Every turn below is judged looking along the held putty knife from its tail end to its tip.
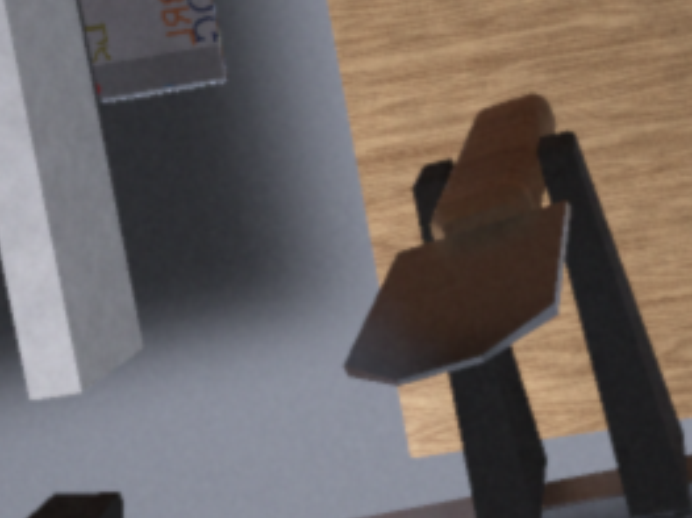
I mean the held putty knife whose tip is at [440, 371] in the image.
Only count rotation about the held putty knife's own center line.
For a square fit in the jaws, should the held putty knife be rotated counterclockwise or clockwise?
counterclockwise
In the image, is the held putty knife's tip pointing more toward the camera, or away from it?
toward
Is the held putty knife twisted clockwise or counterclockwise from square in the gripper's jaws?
clockwise
